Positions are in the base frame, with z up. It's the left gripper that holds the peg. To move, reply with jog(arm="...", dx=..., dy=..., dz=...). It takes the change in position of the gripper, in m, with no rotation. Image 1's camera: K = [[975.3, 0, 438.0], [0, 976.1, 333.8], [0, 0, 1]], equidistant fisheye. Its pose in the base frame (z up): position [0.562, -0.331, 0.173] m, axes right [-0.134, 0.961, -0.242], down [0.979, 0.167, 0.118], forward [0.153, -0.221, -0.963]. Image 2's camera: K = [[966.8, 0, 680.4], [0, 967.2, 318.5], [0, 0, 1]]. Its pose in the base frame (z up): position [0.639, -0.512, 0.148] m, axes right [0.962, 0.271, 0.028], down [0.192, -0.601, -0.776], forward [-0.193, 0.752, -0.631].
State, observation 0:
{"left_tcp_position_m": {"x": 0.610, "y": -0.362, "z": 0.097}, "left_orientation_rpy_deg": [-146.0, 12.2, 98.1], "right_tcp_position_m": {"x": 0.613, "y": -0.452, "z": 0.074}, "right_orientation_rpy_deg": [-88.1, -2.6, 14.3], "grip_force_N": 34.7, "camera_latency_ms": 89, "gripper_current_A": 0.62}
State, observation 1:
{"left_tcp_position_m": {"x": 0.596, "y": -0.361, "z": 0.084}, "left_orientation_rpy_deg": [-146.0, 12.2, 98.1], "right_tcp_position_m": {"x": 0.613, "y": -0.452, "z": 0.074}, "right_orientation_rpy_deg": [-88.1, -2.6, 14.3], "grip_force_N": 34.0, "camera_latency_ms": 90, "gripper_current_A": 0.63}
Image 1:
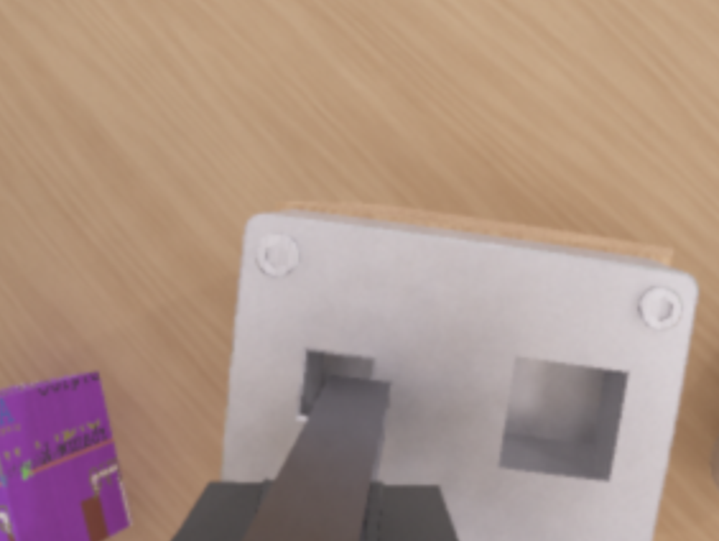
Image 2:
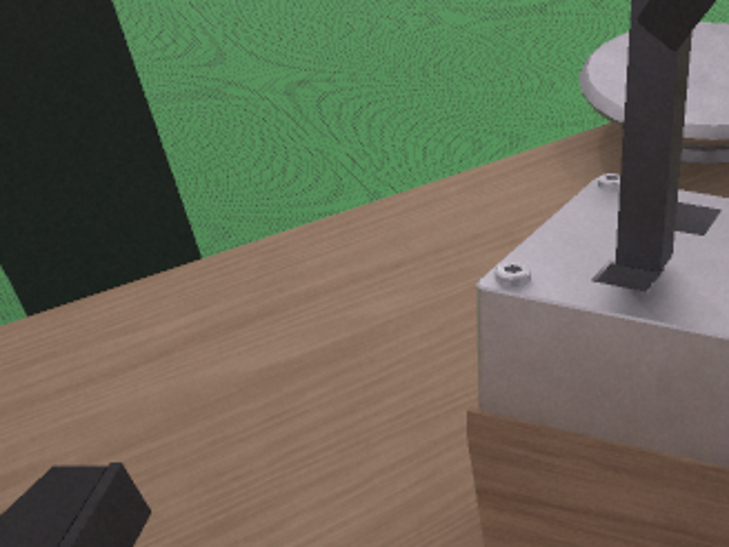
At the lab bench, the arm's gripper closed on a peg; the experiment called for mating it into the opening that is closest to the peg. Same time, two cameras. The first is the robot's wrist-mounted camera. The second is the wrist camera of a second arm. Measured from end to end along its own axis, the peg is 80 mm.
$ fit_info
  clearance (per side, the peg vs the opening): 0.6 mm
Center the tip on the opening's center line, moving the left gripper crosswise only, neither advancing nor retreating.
jog(arm="left", dx=-0.002, dy=-0.004, dz=0.001)
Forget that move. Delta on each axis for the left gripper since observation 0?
{"x": -0.014, "y": 0.001, "z": -0.013}
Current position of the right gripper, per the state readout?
{"x": 0.613, "y": -0.452, "z": 0.074}
